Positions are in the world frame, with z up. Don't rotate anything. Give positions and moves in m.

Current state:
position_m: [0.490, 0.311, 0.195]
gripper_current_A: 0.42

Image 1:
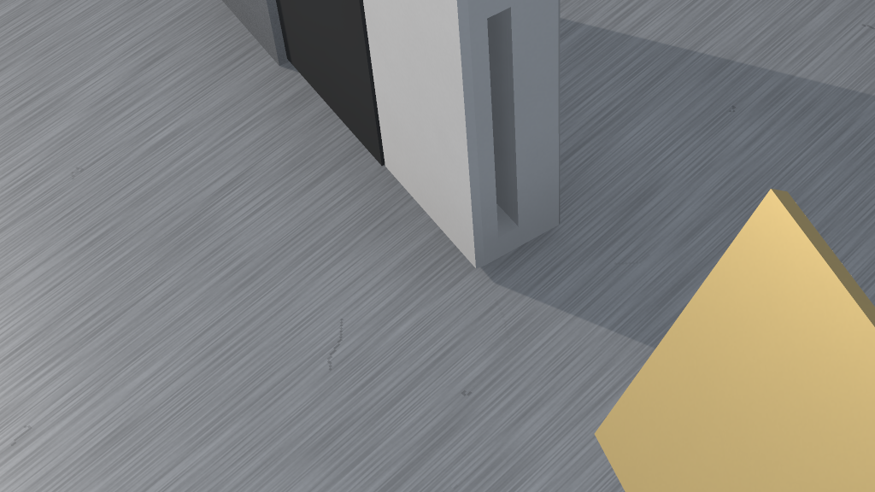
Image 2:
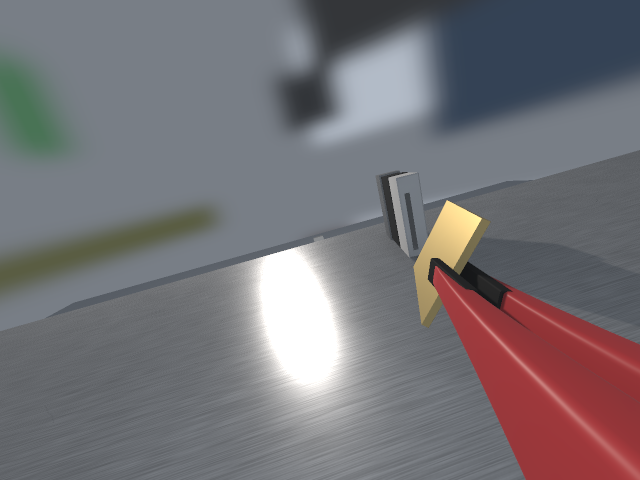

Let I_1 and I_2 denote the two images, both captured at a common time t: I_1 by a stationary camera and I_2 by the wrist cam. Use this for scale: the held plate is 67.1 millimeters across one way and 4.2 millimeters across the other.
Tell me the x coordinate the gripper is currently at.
0.490
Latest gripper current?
0.42 A
